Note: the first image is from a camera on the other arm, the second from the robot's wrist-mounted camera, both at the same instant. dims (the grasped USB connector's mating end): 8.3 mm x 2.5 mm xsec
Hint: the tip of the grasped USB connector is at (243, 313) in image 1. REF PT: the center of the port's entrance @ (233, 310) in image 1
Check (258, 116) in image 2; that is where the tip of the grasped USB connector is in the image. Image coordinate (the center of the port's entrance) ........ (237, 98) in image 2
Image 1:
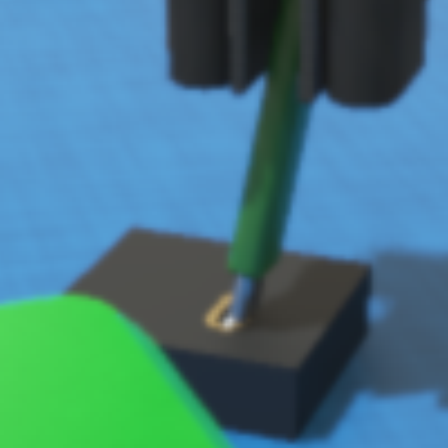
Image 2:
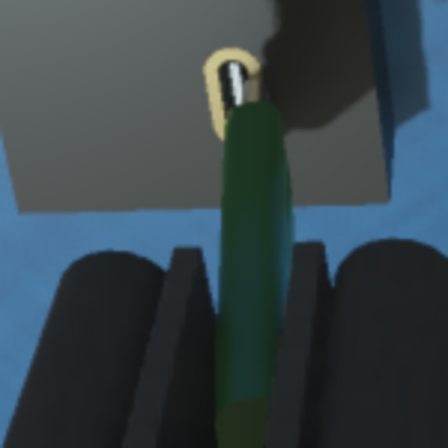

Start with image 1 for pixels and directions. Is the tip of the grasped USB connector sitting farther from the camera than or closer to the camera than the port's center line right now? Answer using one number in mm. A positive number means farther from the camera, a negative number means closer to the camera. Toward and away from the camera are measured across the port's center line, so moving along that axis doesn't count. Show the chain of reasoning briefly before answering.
Image 1: leading end at (243, 313), port at (233, 310)
Image 2: leading end at (258, 116), port at (237, 98)
Let g be the gap along the axis, d the offset away from image 1's camera, and s the offset to the right in image 1
s ≈ 1.3 mm
In image 1 it looks -0.3 mm out along the axis: 0.9 g + 0.44 d = -0.3
In image 2 it looks 1.2 mm out along the axis: 0.61 g - 0.62 d - 0.5 s = 1.2
Solving: g = 0.8 mm, d = -2.2 mm
=> -2.2

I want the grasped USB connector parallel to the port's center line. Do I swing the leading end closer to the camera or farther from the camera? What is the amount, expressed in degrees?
farther, 5 deg

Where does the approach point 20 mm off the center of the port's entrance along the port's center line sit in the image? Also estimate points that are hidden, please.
(233, 174)

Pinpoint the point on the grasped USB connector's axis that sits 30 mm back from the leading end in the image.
(287, 100)

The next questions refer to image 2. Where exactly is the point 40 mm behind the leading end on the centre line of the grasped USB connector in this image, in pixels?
(259, 404)

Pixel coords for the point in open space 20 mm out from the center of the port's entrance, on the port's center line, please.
(202, 247)

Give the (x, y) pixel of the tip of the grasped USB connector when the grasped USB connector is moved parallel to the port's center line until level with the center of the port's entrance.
(259, 111)

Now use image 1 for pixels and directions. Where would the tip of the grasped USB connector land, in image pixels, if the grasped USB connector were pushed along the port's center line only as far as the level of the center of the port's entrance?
(243, 318)
